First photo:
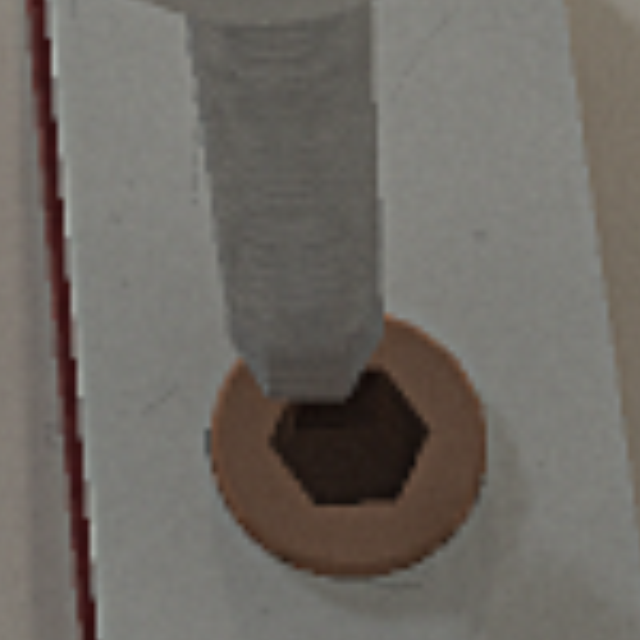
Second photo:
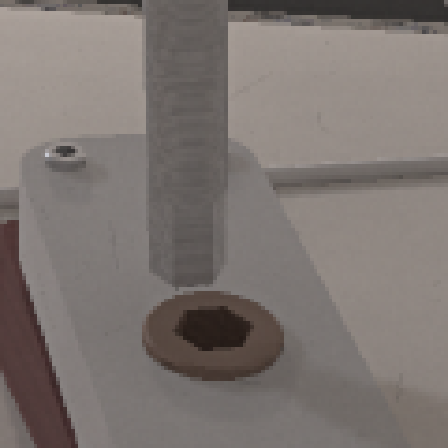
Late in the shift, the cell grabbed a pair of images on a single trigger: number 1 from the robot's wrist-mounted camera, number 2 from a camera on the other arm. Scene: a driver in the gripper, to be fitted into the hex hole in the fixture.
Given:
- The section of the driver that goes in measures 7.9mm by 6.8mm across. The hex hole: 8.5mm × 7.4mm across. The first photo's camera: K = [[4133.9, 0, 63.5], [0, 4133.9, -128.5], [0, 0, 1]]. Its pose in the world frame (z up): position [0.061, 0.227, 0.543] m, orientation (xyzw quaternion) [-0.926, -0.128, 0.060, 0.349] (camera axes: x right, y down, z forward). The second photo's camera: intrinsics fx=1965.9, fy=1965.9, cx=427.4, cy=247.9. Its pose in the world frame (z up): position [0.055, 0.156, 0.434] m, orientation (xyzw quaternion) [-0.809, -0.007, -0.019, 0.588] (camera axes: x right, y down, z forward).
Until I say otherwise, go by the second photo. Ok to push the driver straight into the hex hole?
Not yet. Tilt the driver's tail end 4° right, pivoting on its tip. Twist it 4° counterclockwise, as seen from its tail end. Move the driver 3.1 mm right and 3.0 mm to the near side. Then push it straight in.
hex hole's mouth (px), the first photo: x=349, y=436
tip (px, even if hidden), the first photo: x=306, y=338
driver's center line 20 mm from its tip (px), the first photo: x=294, y=198
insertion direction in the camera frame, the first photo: [0.00, 0.45, 0.89]
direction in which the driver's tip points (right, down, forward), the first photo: [0.08, 0.43, 0.90]
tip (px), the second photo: x=187, y=270
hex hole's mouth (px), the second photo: x=213, y=328
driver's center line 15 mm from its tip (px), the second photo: x=186, y=145
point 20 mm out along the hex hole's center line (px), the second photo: x=228, y=159
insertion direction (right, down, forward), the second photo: [-0.13, 0.84, 0.53]
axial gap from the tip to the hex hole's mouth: 4.9 mm
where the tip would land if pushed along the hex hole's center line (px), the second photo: x=184, y=309
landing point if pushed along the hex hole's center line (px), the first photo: x=302, y=371
